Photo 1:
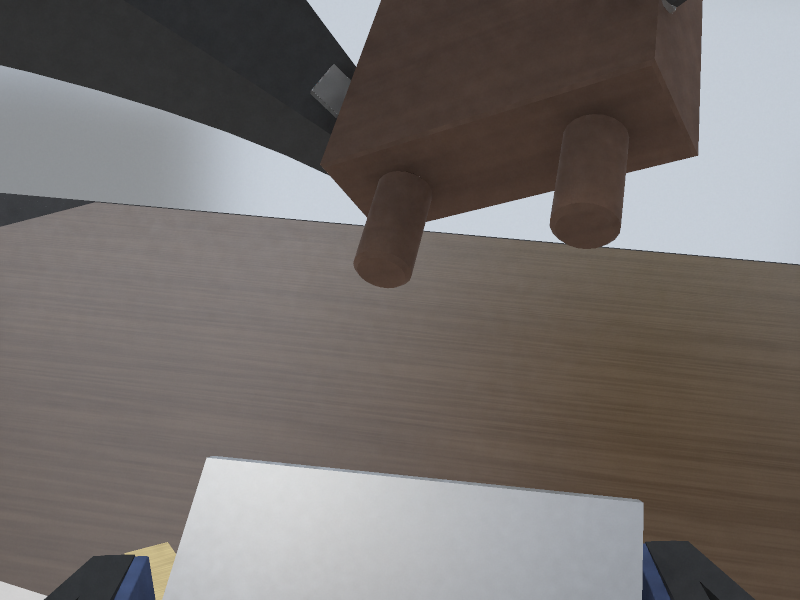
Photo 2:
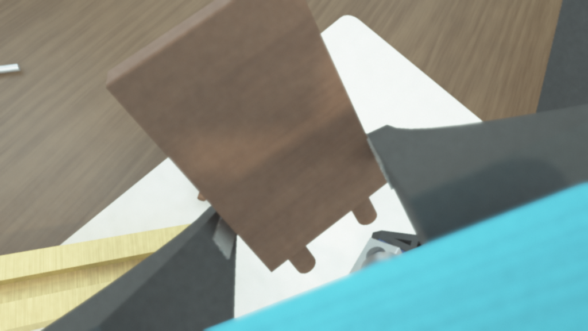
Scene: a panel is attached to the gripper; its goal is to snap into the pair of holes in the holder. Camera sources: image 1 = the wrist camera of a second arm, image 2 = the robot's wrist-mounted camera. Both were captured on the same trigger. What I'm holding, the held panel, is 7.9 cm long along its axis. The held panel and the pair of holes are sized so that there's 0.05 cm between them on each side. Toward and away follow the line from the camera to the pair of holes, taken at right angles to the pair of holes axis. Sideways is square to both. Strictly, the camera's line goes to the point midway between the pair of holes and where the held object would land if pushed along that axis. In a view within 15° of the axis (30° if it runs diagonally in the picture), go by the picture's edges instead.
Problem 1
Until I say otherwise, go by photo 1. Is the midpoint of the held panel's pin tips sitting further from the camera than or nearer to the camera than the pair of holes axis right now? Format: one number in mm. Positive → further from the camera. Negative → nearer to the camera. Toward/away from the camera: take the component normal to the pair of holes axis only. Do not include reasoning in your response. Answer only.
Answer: -1.8
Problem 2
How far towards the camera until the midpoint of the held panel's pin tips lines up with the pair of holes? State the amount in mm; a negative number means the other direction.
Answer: -1.8
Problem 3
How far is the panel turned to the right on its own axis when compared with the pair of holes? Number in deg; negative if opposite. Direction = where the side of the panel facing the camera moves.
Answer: -23
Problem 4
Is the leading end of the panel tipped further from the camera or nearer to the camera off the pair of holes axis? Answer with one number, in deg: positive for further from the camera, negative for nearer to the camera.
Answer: -2
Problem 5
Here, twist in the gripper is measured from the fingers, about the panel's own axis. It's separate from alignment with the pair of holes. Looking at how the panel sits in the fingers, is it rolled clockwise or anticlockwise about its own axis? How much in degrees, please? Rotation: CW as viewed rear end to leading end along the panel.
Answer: Anticlockwise, 21°
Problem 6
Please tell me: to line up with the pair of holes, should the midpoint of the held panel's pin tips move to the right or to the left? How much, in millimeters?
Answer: Left, 1.2 mm
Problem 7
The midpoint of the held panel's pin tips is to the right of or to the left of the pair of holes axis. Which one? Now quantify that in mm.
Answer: Right, 1.2 mm
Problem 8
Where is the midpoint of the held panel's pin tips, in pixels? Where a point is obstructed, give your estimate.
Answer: (474, 253)
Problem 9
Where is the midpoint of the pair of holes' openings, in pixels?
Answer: (423, 501)
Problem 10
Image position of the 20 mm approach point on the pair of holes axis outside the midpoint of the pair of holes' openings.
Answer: (452, 320)
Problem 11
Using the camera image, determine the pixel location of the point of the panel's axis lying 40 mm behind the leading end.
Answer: (524, 23)
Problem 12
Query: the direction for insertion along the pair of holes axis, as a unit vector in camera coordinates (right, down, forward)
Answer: [-0.17, 0.83, -0.52]
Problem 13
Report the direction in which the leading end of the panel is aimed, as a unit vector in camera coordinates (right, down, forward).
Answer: [-0.22, 0.81, -0.54]
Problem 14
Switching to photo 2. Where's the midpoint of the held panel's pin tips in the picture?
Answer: (337, 241)
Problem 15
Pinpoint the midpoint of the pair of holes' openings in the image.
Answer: (360, 283)
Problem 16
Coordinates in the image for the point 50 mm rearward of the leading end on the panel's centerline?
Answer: (262, 125)
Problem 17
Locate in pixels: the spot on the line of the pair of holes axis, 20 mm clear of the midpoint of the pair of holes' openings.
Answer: (340, 256)
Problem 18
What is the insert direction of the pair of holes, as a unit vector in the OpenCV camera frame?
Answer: [0.45, 0.67, 0.60]
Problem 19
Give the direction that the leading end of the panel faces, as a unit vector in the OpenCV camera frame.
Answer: [0.45, 0.70, 0.55]
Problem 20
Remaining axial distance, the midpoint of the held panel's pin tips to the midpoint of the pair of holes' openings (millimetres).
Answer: 27.8 mm
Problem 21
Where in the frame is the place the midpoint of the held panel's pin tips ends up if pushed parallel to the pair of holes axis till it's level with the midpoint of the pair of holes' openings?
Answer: (365, 281)
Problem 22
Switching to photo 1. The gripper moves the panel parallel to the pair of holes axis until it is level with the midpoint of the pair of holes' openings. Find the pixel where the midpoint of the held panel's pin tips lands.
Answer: (437, 497)
